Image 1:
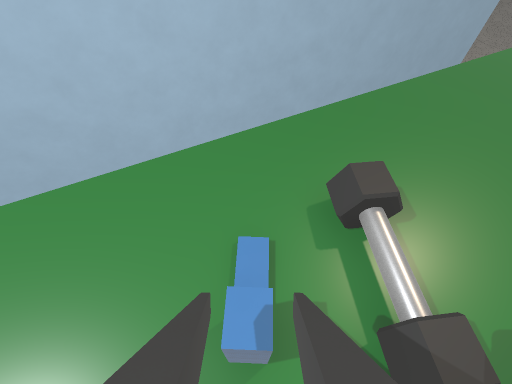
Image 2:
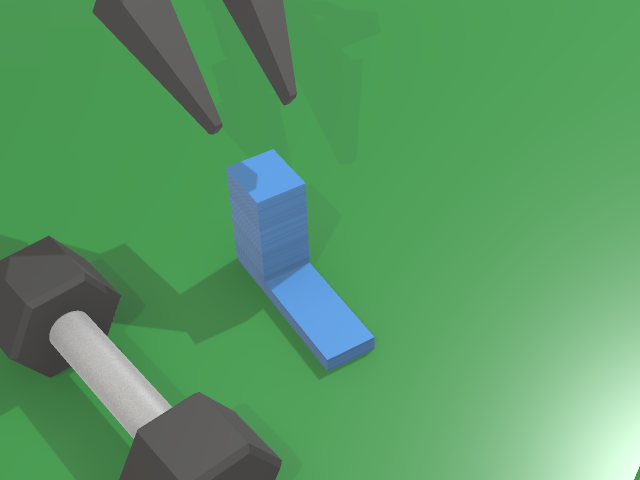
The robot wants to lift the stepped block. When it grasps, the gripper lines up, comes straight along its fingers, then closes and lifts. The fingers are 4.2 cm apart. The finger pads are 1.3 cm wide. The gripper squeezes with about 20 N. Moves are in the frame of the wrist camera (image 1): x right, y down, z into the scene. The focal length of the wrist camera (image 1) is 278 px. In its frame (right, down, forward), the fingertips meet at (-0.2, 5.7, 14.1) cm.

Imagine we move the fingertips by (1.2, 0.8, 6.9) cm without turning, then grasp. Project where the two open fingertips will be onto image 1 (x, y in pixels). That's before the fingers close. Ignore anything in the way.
(241, 277) and (296, 277)

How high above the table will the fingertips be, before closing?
5.3 cm

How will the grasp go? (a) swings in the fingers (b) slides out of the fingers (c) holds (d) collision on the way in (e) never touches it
d

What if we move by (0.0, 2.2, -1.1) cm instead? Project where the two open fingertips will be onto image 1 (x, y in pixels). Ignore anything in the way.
(206, 359) and (296, 359)

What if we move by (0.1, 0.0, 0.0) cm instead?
(212, 302) and (295, 303)

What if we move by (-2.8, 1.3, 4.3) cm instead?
(178, 297) and (242, 297)

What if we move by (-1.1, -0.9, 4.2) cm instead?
(204, 263) and (268, 264)
